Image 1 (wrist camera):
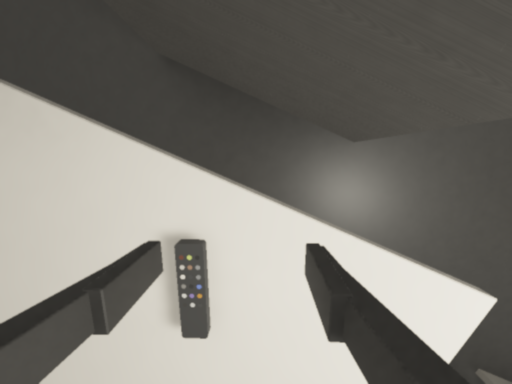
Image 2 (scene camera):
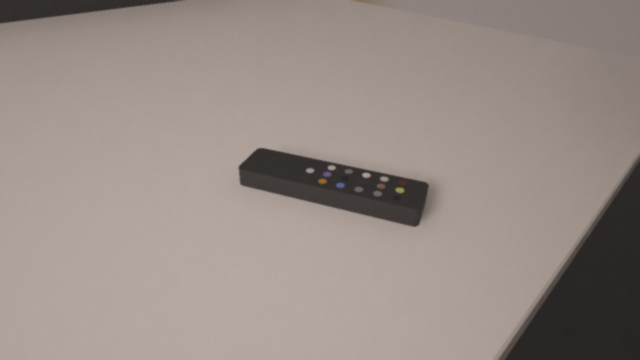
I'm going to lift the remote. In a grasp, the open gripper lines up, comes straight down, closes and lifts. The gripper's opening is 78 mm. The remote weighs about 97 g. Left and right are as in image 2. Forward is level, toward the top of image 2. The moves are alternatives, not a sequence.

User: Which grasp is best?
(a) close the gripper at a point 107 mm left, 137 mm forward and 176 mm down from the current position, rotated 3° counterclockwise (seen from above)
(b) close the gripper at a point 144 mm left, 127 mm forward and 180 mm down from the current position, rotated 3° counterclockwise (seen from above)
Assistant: (a)

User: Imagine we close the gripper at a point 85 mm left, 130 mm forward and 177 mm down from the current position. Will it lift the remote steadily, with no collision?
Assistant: Yes.

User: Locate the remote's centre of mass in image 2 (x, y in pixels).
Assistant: (331, 183)

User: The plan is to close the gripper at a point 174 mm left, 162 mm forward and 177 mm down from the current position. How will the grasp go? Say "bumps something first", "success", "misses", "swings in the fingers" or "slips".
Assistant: success

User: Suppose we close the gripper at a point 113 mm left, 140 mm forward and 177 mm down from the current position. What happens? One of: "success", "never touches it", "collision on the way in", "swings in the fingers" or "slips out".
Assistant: success

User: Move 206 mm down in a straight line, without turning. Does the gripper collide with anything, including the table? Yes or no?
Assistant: Yes

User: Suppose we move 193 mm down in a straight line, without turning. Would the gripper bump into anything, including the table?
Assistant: Yes.

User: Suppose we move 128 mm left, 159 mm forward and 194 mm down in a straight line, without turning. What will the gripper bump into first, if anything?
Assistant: The table
